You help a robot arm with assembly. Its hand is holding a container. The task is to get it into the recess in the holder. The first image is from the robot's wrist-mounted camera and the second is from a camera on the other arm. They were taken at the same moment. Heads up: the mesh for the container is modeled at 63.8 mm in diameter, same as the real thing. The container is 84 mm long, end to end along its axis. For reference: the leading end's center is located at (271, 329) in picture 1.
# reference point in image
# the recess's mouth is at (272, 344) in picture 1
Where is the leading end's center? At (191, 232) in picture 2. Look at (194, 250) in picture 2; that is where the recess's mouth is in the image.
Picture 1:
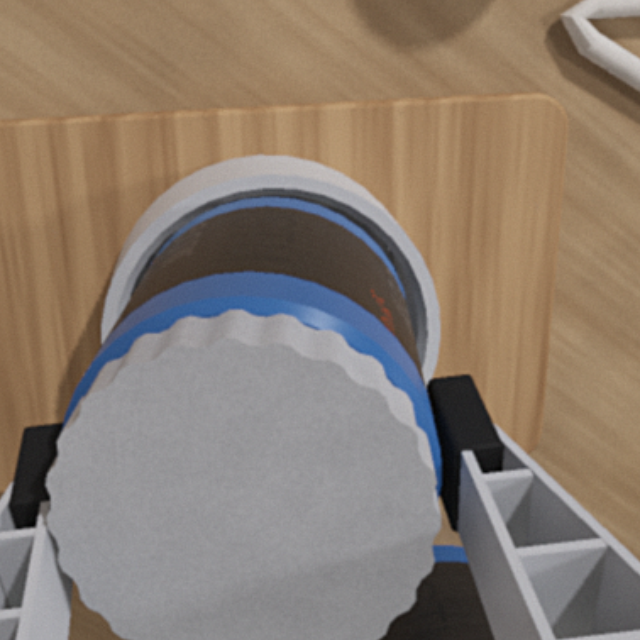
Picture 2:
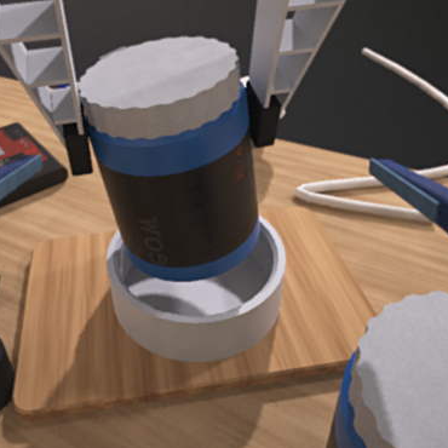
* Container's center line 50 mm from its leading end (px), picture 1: (256, 424)
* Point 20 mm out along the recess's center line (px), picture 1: (278, 376)
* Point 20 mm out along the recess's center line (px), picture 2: (193, 217)
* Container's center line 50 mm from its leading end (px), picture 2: (172, 144)
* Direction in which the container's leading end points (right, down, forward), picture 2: [0.18, 0.81, 0.56]
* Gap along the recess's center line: 5.8 mm
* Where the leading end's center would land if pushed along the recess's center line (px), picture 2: (191, 241)
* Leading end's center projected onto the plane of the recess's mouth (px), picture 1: (269, 321)
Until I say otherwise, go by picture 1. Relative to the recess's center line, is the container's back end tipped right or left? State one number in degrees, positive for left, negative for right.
7
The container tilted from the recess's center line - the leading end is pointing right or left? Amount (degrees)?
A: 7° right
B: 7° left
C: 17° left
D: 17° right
A
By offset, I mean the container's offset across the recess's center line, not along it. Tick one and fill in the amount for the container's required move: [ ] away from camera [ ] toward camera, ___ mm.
Away from camera, 6.1 mm
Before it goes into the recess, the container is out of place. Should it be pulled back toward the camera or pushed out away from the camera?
Pushed out
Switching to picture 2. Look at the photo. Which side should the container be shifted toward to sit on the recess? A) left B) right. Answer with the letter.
B
